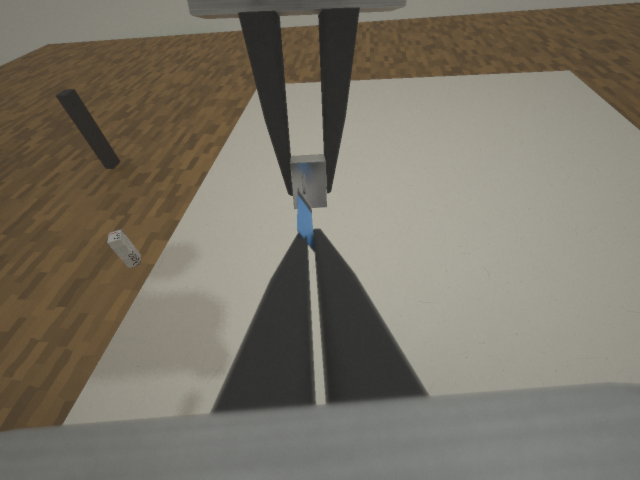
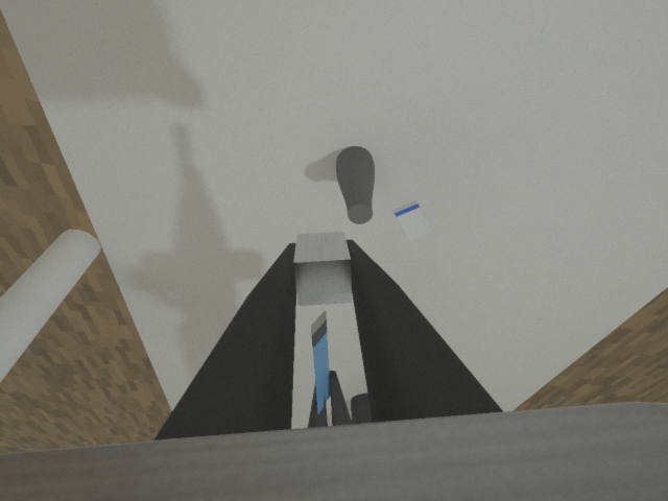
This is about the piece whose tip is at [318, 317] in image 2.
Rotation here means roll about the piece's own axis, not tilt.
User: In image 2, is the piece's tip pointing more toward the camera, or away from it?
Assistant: Toward

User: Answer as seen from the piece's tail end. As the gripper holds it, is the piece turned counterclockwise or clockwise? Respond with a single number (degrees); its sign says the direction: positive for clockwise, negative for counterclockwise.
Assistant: -31

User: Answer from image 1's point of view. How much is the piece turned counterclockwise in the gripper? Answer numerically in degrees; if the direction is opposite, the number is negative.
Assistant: 31

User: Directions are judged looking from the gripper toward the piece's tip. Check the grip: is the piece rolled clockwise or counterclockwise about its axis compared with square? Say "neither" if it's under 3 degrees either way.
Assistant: Counterclockwise
